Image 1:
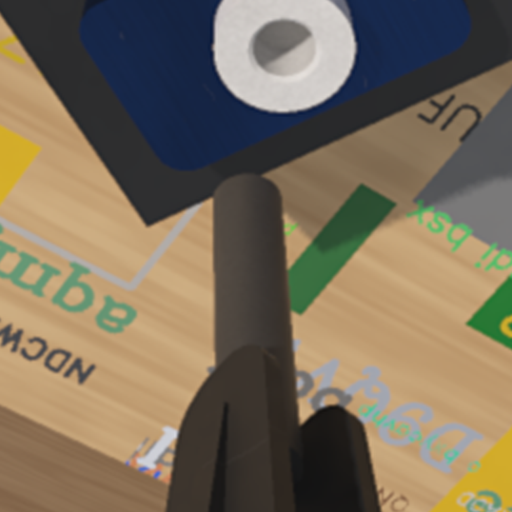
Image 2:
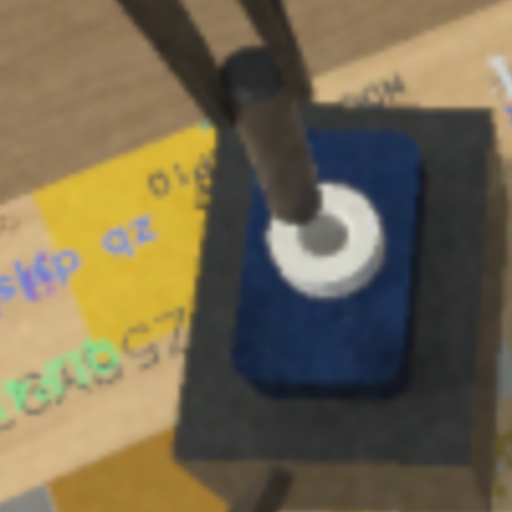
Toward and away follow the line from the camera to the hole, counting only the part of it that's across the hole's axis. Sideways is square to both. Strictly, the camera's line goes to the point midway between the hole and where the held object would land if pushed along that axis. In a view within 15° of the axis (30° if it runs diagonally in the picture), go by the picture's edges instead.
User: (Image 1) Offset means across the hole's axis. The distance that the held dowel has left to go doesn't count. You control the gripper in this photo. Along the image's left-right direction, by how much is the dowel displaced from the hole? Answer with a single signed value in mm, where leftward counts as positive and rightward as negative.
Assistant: +5.9 mm
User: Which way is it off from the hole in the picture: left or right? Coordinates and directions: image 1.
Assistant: Left
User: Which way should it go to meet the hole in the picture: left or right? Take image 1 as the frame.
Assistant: Right
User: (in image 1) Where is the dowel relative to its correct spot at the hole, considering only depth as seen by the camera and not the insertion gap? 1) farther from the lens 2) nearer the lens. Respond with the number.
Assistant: 1
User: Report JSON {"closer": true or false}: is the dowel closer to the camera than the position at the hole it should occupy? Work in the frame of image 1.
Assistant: {"closer": false}
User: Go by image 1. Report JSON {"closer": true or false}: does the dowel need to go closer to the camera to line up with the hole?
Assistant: {"closer": true}
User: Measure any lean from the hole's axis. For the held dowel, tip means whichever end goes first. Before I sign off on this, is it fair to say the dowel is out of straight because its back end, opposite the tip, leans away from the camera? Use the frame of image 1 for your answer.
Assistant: Yes
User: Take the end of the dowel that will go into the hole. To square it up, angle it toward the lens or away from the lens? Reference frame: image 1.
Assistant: Away from the lens
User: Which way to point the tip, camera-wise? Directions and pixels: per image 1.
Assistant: Away from the camera.
